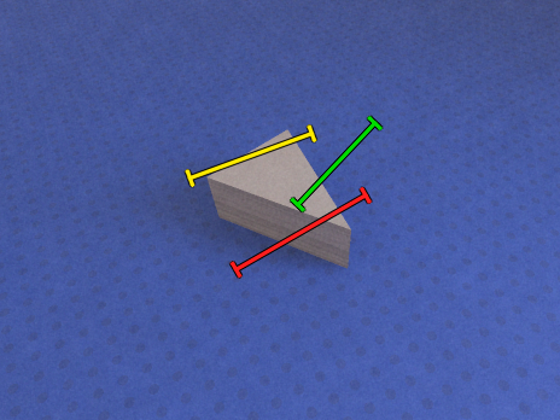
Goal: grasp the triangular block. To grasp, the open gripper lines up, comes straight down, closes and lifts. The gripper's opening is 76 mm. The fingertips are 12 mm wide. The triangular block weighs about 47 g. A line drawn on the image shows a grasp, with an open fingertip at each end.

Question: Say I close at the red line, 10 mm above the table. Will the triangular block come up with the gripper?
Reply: Yes
